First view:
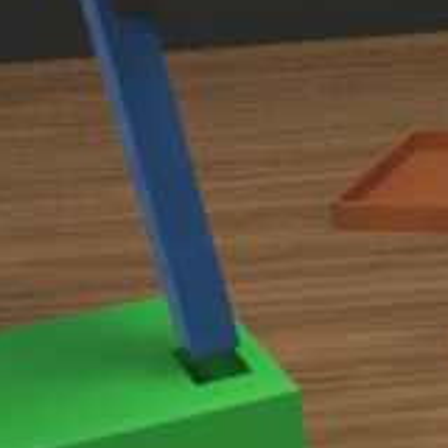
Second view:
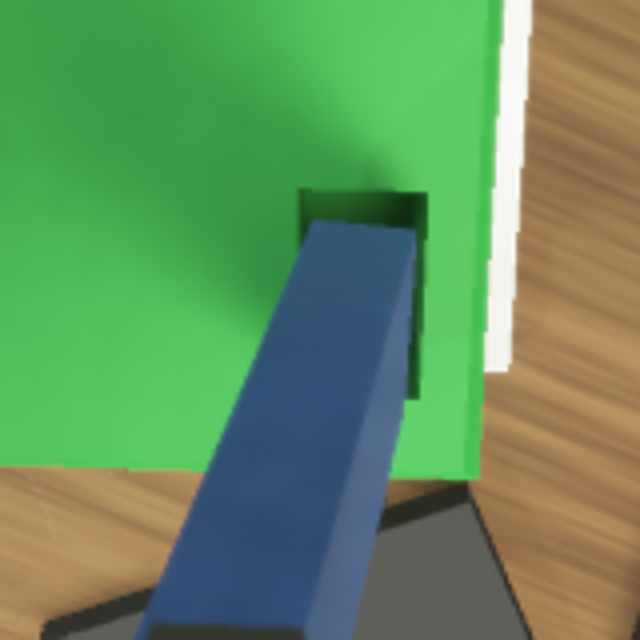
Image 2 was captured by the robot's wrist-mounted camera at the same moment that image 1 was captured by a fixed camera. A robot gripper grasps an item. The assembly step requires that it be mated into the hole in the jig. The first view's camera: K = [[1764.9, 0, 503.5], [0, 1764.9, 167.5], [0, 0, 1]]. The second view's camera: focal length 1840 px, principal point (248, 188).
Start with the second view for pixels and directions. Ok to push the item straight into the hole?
No. Tilt the item's rear end 8° right, pivoting on its tip. Then guide it straight in.
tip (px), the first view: (208, 340)
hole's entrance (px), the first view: (210, 361)
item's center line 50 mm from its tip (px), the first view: (151, 136)
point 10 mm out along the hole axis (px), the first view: (205, 320)
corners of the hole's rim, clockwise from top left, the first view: (168, 350), (225, 337), (254, 372), (195, 386)
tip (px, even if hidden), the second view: (360, 314)
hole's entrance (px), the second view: (360, 296)
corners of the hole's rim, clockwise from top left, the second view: (298, 188), (429, 191), (420, 399), (295, 396)
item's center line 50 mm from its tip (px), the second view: (277, 576)
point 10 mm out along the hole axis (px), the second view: (360, 336)
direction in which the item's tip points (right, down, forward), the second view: [0.19, -0.35, 0.92]
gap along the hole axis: 5 mm
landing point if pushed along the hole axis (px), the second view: (360, 295)
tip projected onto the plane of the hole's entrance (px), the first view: (210, 360)
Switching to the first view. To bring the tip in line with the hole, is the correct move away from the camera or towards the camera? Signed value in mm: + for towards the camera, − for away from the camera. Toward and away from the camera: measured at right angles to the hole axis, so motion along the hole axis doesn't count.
0
